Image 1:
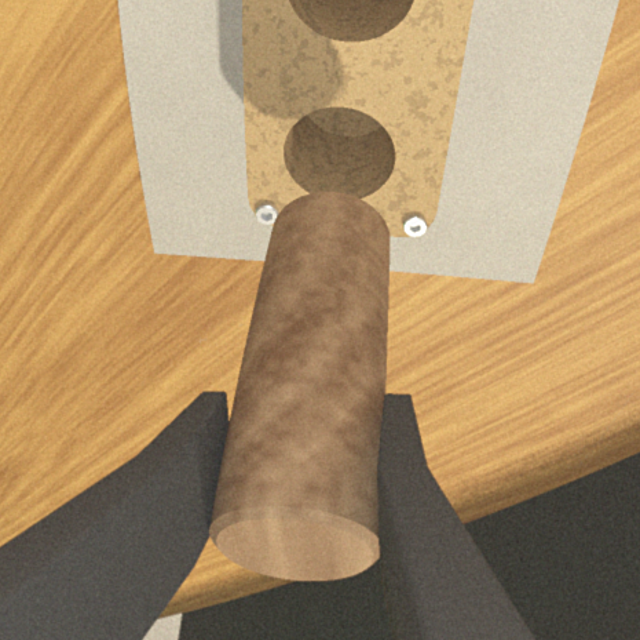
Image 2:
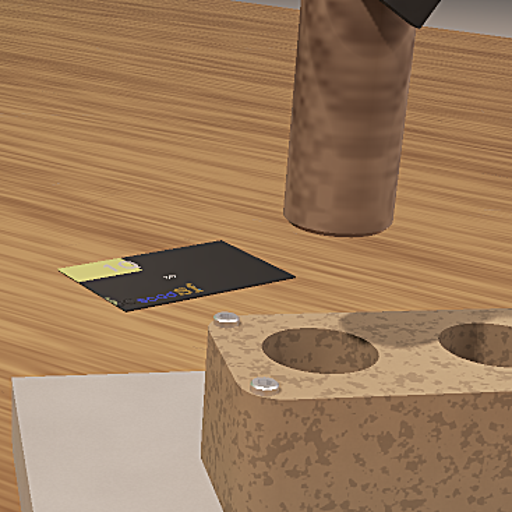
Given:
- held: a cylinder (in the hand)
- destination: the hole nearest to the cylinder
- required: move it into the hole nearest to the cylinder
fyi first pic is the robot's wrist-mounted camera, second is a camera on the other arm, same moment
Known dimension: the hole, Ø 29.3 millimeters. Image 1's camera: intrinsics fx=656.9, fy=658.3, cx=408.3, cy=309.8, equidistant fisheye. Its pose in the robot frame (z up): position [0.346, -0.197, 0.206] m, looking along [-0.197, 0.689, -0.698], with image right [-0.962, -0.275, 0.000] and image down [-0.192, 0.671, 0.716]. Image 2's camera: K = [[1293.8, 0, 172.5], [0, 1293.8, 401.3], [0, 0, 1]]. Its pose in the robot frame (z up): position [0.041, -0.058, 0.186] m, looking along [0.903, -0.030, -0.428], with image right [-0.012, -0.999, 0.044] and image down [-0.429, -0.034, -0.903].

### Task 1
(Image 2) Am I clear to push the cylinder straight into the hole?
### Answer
Yes. It's lined up and straight, so slide it straight in.
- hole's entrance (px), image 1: (339, 156)
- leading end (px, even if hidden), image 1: (331, 236)
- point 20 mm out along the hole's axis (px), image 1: (332, 201)
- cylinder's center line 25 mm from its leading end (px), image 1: (320, 319)
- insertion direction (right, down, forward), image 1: [0.00, -0.72, 0.70]
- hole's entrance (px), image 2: (320, 350)
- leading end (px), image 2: (337, 221)
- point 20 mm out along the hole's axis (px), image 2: (327, 274)
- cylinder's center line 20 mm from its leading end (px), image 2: (345, 138)
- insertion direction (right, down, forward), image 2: [-0.04, 0.90, 0.43]
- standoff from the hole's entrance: 33.6 mm
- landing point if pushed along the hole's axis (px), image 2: (324, 351)
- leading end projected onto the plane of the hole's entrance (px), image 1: (343, 154)

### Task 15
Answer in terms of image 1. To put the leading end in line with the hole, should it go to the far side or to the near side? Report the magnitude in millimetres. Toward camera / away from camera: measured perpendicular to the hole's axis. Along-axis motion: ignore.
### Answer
far side, 0.8 mm

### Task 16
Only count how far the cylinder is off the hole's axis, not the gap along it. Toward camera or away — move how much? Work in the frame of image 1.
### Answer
0.8 mm away from the camera.
